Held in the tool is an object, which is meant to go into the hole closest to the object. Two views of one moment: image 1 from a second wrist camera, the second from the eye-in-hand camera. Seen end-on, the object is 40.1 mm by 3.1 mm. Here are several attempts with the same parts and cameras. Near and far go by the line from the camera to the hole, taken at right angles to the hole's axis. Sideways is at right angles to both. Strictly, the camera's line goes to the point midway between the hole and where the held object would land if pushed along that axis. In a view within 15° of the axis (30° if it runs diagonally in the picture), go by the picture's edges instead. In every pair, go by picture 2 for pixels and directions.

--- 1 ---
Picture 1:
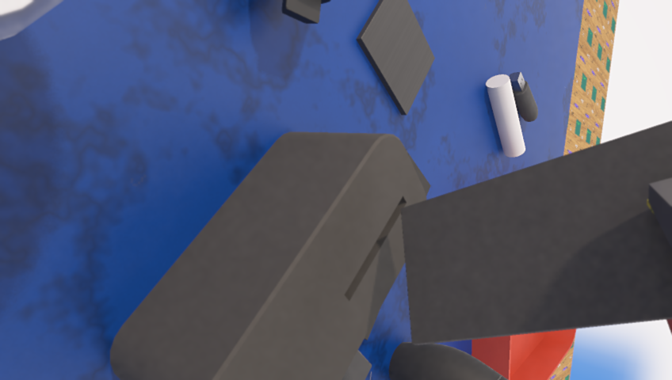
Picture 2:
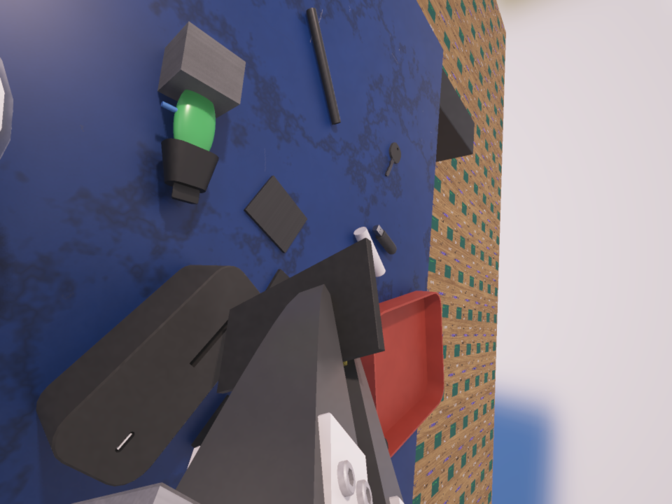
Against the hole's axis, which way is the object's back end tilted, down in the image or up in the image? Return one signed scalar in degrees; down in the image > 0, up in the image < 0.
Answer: -21

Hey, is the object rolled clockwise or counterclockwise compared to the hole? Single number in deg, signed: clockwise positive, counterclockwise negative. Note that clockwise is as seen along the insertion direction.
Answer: -26

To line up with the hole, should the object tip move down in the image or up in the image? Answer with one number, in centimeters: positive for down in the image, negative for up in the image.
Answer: -0.65

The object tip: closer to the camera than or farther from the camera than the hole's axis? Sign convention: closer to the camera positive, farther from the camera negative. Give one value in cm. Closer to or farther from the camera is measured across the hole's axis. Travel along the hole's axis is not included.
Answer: 0.27

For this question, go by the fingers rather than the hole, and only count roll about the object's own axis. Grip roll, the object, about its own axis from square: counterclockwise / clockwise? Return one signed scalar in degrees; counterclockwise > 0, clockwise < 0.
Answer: 23

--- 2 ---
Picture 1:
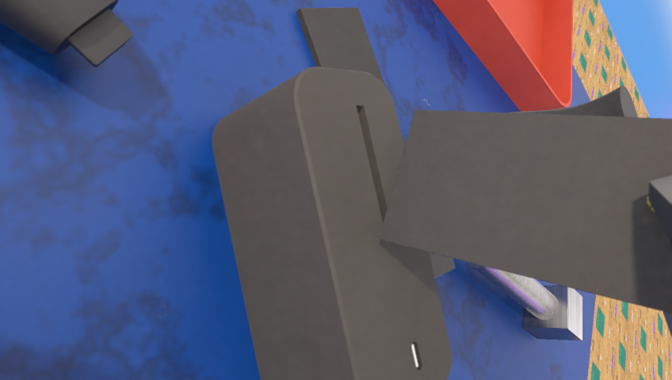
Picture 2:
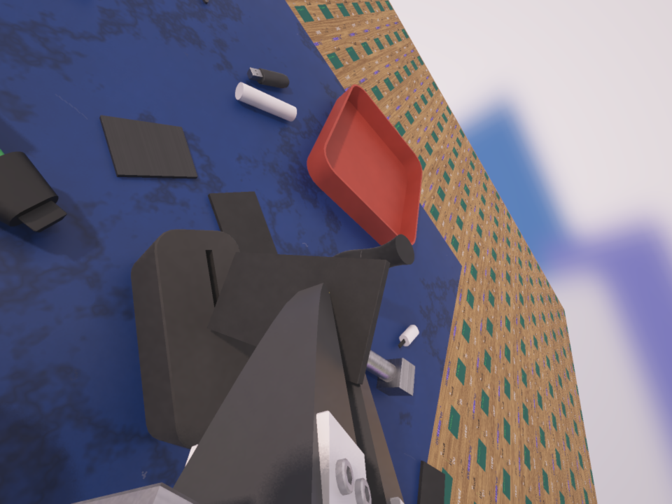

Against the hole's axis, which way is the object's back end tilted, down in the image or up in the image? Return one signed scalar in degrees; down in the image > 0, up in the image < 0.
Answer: 20

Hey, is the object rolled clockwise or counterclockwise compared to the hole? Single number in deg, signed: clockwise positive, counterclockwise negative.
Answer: 23

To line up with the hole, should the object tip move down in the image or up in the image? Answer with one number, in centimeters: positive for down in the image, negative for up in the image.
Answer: -0.37

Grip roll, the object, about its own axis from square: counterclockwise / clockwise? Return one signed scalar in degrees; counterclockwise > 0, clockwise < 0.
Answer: 28
